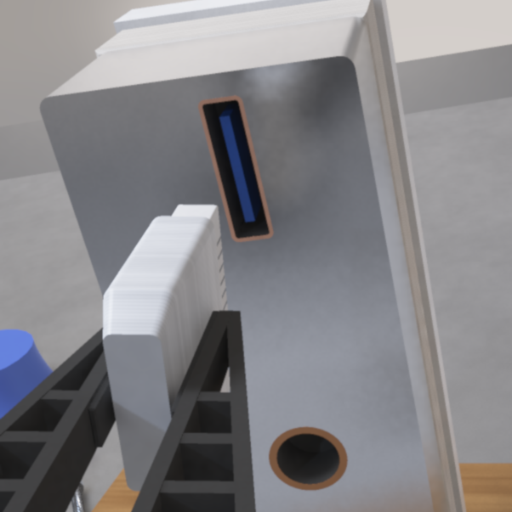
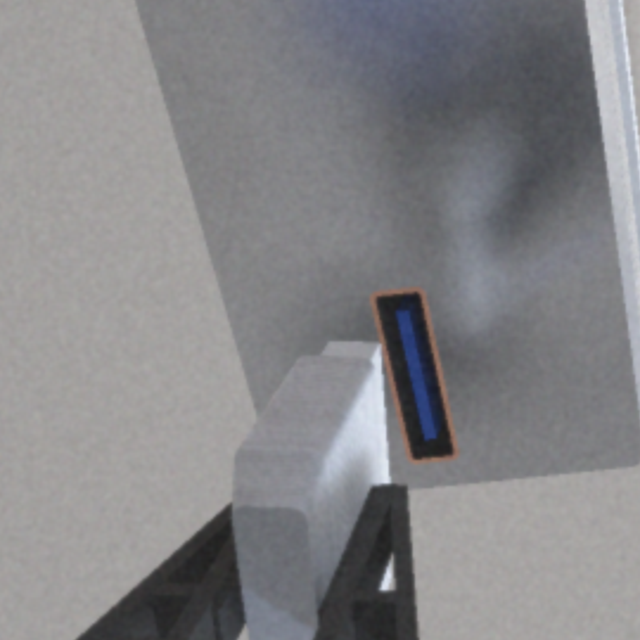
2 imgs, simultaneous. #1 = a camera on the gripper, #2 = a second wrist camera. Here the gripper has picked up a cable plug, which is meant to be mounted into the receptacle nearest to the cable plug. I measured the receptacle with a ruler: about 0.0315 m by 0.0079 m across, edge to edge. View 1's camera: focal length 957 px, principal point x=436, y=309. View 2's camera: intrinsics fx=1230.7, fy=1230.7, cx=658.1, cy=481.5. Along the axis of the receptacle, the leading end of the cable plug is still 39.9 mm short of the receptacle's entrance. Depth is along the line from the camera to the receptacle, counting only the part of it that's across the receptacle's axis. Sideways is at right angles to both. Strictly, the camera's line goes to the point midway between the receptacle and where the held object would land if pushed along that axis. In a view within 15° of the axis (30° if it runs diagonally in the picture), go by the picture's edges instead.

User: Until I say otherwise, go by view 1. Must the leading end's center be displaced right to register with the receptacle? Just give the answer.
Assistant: no
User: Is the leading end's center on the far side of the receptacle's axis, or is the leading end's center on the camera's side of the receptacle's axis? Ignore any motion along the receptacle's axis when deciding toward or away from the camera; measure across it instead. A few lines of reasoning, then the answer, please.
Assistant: View 1: leading end at x=206, y=281, receptacle at x=237, y=171
View 2: leading end at x=362, y=440, receptacle at x=416, y=378
Let g be the gap along the axis, d the offset away from view 1's camera, and s the offset to the right in view 1
s ≈ 4.1 mm
In view 1 it looks 20.8 mm out along the axis: 0.38 g + 0.92 d - 0.02 s = 20.8
In view 2 it looks 11.3 mm out along the axis: 0.43 g - 0.9 d - 0.07 s = 11.3
Solving: g = 39.9 mm, d = 6.2 mm
So: far side
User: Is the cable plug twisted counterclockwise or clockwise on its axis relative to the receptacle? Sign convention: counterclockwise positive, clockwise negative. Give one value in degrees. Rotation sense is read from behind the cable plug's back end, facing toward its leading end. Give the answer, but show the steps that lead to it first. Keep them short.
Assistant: Across its leading end, its midline runs from x=187, y=281 to x=225, y=281
Matched to the receptacle, that would run from x=187, y=283 to x=224, y=278
So it's rolled about 9° clockwise
So: -9
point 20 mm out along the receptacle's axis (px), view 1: x=219, y=205
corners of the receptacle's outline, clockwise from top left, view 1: x=201, y=104, x=238, y=99, x=270, y=234, x=236, y=238
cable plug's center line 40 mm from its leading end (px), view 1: x=151, y=398
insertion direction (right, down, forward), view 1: [-0.01, -0.47, 0.88]
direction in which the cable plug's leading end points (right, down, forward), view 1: [-0.01, -0.47, 0.88]
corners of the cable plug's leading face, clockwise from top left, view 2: x=328, y=340, x=380, y=341, x=393, y=532, x=345, y=531
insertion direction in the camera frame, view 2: [-0.01, -0.47, 0.88]
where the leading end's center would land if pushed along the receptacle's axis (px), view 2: x=409, y=339
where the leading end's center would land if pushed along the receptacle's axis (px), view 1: x=242, y=202
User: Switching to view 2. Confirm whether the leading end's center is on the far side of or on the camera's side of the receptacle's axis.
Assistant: camera's side
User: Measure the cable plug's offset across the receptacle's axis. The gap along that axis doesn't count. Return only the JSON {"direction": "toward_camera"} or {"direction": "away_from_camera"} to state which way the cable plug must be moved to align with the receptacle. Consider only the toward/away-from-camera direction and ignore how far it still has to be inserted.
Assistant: {"direction": "away_from_camera"}
